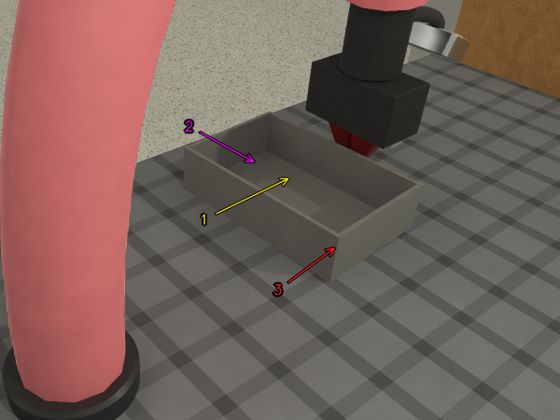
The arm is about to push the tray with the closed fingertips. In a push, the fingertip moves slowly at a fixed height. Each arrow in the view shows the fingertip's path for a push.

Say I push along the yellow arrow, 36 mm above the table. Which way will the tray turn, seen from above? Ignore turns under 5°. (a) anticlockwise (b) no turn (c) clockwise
b

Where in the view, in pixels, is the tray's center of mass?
[295, 193]

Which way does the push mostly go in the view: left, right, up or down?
right

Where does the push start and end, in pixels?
From [216, 213] to [288, 178]
